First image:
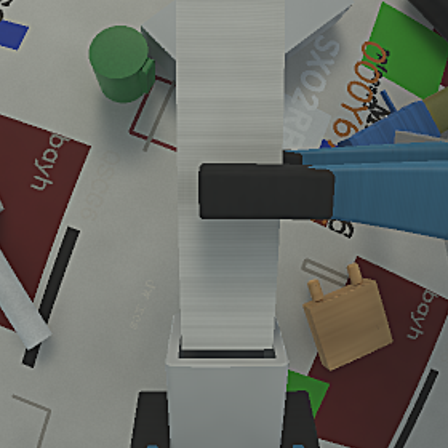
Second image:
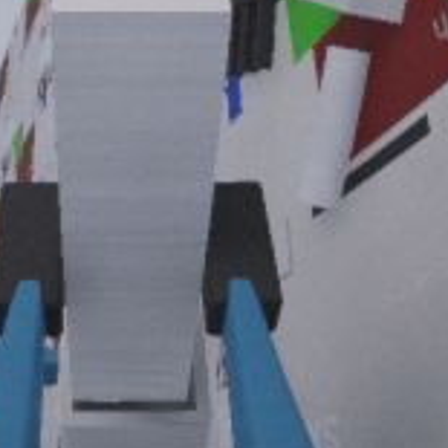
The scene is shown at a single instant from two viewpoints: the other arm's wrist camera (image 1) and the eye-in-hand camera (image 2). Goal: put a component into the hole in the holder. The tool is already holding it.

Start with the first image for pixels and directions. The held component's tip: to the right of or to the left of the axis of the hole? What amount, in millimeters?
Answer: 0.0 mm
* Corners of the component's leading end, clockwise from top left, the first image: (185, 310), (263, 310), (272, 349), (181, 349)
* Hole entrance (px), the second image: (133, 361)
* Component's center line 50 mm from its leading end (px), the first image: (228, 103)
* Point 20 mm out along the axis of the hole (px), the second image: (135, 295)
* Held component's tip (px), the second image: (128, 354)
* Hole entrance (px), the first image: (225, 335)

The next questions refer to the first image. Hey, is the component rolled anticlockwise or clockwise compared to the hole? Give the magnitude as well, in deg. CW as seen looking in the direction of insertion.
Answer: 0.0 degrees

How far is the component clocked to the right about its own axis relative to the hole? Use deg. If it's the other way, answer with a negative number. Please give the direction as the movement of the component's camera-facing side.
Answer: 0.0
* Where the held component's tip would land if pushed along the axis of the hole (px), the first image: (225, 337)
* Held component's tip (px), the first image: (225, 328)
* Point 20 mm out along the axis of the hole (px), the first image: (227, 254)
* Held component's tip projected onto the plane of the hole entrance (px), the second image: (128, 361)
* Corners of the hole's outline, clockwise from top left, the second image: (75, 315), (188, 314), (196, 410), (72, 412)
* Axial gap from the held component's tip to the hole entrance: 2.3 mm
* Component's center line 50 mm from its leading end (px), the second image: (134, 151)

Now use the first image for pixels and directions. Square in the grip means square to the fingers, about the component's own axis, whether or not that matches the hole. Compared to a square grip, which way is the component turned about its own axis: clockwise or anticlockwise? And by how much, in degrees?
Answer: 0.0 degrees
